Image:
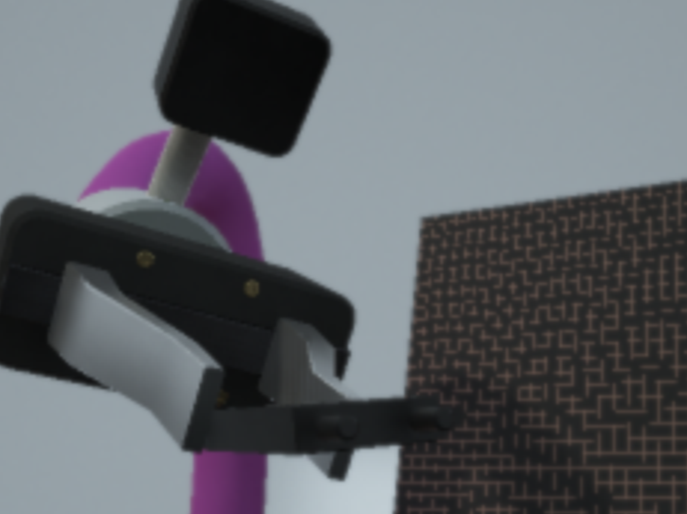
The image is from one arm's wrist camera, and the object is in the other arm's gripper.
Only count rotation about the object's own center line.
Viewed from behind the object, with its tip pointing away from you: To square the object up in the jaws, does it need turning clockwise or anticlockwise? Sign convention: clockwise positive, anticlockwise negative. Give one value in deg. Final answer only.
-15.9
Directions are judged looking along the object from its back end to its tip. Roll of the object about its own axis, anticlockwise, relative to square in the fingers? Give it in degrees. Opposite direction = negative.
-15.9
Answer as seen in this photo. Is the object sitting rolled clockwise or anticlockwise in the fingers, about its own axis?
anticlockwise
